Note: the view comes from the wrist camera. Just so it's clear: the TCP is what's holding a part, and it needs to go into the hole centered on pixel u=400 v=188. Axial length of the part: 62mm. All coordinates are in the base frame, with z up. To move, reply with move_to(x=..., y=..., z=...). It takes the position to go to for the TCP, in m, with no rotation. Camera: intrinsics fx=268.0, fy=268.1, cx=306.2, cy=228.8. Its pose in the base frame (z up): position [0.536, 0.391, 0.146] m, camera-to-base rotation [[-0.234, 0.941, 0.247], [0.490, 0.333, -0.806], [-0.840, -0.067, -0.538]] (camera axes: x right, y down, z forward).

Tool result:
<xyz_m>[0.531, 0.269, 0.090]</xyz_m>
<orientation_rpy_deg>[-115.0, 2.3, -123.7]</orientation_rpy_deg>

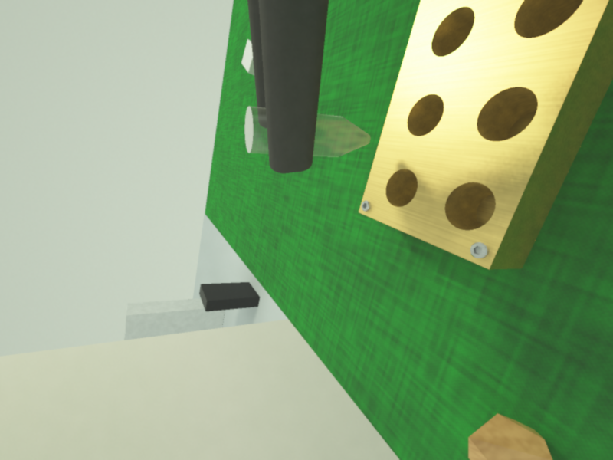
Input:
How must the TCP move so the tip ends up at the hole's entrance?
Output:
move_to(x=0.551, y=0.287, z=0.075)
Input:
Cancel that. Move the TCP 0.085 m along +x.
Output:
move_to(x=0.616, y=0.269, z=0.090)
